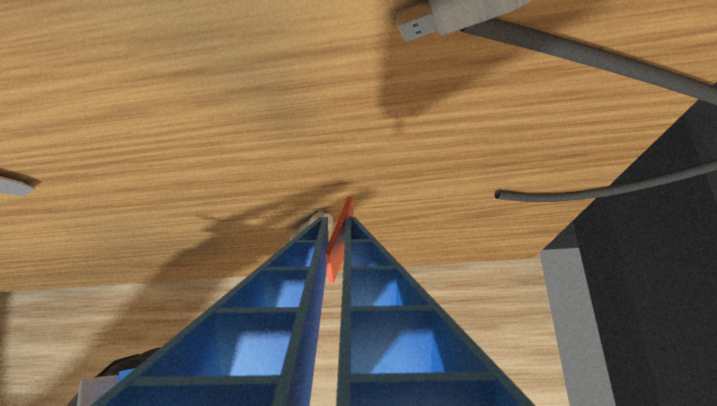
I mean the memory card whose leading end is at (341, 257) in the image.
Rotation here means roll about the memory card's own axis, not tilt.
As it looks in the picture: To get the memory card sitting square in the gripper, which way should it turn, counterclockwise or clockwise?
counterclockwise
